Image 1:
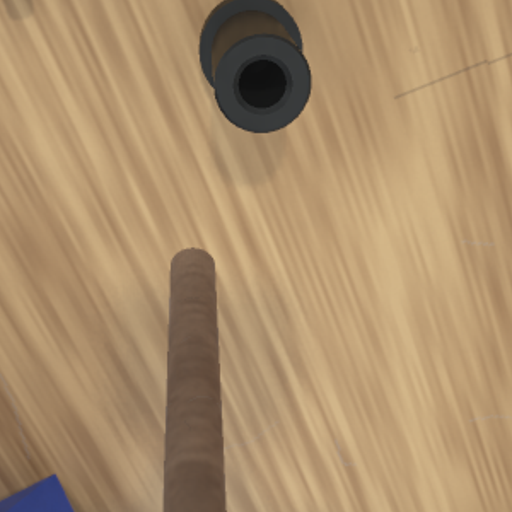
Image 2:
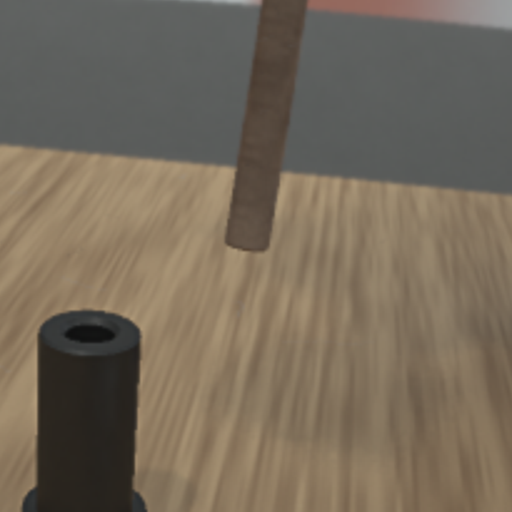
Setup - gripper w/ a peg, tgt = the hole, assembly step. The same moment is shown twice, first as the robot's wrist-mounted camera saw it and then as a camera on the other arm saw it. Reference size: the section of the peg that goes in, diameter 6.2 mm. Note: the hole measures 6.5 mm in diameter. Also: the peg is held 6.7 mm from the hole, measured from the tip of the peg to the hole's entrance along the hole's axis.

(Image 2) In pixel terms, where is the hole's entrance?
[90, 329]
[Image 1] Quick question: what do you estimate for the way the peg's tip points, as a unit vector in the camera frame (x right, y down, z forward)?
[-0.02, -0.61, 0.79]
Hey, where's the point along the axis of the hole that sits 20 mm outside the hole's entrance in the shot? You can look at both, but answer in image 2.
[95, 181]
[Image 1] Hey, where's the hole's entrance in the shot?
[262, 85]
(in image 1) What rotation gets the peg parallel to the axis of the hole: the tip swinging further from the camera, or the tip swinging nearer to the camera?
further
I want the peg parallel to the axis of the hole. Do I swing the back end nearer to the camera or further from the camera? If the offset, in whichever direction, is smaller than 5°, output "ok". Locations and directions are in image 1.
nearer
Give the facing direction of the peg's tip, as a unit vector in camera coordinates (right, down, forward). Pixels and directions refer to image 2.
[-0.14, 0.98, 0.14]
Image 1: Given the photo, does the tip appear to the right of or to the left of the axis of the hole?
left
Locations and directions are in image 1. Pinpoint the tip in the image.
[192, 264]
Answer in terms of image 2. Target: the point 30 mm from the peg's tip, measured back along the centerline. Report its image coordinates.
[280, 31]
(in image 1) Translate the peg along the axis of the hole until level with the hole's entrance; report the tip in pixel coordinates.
[193, 246]
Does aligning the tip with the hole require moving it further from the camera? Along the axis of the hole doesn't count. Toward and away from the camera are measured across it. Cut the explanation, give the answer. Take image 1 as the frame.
no
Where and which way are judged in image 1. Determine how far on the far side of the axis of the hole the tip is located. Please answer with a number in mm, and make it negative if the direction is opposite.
+22
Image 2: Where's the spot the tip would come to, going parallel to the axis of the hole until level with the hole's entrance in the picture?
[242, 291]
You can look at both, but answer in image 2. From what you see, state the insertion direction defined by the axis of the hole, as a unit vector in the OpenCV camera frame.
[-0.04, 0.95, 0.32]
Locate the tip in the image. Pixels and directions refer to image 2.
[246, 247]
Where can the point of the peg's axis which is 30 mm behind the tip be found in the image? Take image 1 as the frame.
[194, 425]
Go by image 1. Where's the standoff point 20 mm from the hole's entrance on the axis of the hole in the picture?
[275, 121]
